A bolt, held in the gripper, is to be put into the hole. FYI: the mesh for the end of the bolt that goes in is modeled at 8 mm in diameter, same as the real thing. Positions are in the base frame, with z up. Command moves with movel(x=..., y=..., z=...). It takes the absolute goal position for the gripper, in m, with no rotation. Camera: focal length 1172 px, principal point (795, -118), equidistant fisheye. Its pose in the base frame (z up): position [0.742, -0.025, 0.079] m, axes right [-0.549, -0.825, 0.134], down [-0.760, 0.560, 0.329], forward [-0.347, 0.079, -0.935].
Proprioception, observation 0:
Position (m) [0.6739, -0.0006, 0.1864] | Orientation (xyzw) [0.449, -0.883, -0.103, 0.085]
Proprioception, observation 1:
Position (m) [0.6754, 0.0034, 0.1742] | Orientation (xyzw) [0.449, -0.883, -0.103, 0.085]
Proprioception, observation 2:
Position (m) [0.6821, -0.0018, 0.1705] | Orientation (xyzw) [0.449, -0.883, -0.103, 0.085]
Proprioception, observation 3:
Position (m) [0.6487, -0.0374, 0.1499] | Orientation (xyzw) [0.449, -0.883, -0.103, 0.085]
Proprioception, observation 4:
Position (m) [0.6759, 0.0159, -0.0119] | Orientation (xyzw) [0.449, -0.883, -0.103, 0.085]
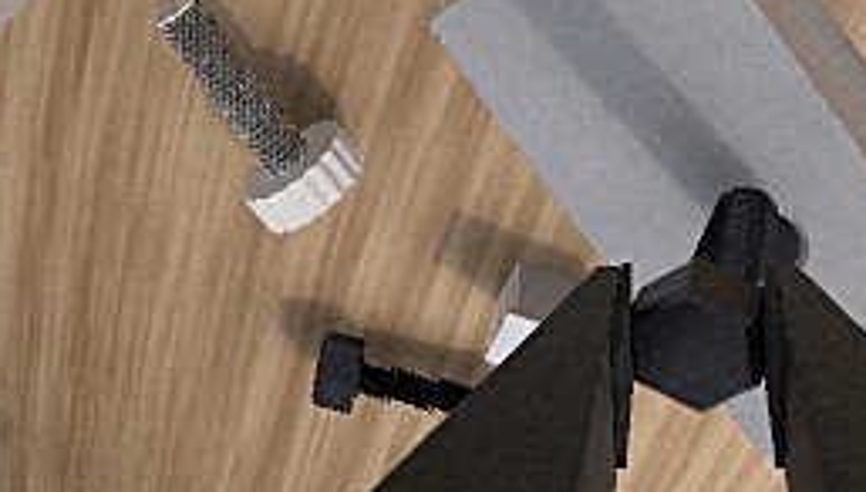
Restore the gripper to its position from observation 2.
movel(x=0.6821, y=-0.0018, z=0.1705)
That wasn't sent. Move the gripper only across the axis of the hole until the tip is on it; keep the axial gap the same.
movel(x=0.6713, y=0.0172, z=-0.0106)
